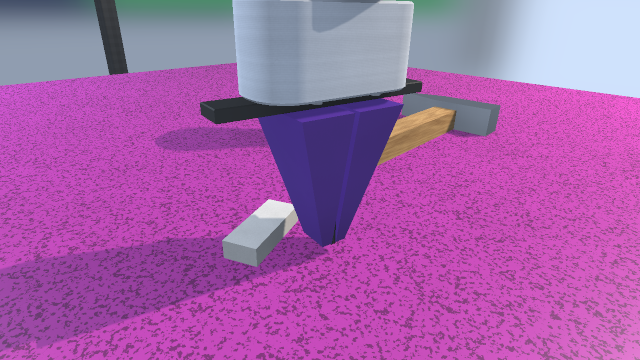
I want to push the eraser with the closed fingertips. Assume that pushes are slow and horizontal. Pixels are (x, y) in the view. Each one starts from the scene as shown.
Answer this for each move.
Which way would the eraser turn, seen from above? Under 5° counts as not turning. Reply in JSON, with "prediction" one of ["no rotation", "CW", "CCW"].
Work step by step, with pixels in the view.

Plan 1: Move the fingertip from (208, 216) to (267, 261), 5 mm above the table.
Center of mass: (263, 229)
Looking along the push, its line passes 16 mm right of the center of mass.
Pushing on the right turns it counterclockwise.
Answer: {"prediction": "CCW"}

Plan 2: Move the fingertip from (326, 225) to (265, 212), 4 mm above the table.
Center of mass: (263, 229)
Looking along the push, its line passes 21 mm right of the center of mass.
Pushing on the right turns it counterclockwise.
Answer: {"prediction": "CCW"}

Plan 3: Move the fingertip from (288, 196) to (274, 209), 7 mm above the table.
Center of mass: (263, 229)
Looking along the push, its line passes 4 mm right of the center of mass.
That leaves almost no lever to turn it.
Answer: {"prediction": "no rotation"}
